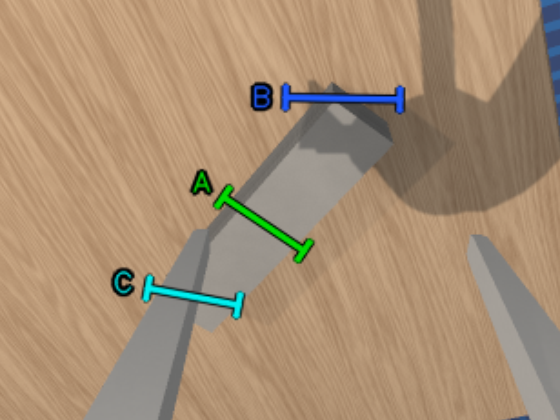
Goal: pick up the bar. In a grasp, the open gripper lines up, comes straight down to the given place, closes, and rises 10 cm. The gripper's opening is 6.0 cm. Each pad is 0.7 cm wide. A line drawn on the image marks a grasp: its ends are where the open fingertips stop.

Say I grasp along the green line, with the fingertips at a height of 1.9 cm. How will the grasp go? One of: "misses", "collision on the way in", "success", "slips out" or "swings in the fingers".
success
